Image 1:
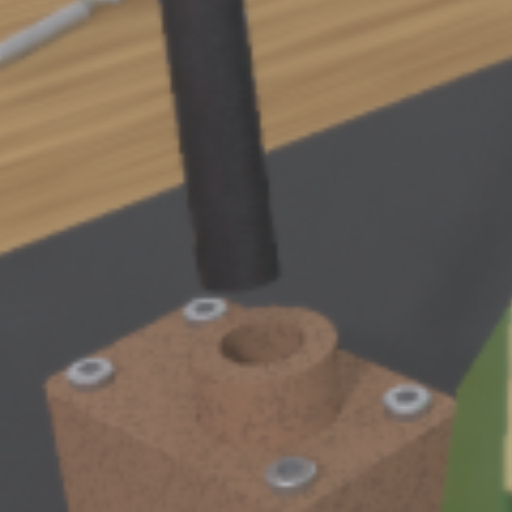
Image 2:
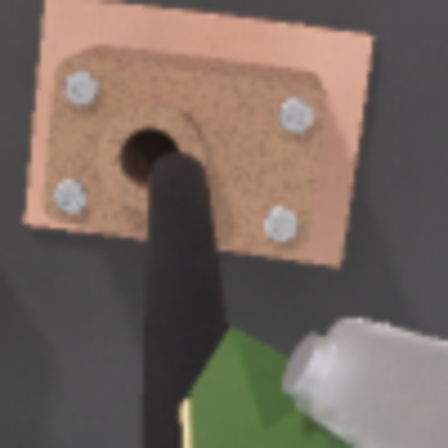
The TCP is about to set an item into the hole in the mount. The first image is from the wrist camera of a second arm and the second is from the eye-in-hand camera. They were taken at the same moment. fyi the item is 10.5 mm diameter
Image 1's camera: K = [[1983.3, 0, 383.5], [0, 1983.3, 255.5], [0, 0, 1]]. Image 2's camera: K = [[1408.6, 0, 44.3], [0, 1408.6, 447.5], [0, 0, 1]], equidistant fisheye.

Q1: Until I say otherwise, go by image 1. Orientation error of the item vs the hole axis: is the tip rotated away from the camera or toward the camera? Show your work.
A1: If it were straight, the item would be seen about 62° from end-on
It's seen about 70° from end-on
Its back end leans 70 - 62 = 8° away from the camera, so its tip points toward the camera
=> Toward

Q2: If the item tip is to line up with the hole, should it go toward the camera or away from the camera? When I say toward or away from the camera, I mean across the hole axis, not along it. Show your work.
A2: Tip at (239, 277), hole at (262, 342)
Gap along the axis ≈ 6.6 mm
Pushed straight in, it lands at (245, 321)
Its miss has a component of 22.6 px away from the camera
Scale that way ≈ 3.77 px/mm
Offset = 22.6 / 3.77 = 6.0 mm
=> Toward
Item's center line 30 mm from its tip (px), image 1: (208, 52)
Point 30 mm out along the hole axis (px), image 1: (234, 129)
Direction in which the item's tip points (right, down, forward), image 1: [0.10, 0.93, 0.34]
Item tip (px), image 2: (178, 181)
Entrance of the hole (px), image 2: (150, 158)
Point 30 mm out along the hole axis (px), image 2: (131, 186)
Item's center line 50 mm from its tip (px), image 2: (182, 269)
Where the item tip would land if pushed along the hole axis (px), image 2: (181, 175)

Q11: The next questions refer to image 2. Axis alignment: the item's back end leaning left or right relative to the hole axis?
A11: Right

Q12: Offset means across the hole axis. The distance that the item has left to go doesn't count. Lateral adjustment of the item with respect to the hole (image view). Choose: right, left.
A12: Left

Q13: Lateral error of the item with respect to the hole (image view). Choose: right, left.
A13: Right
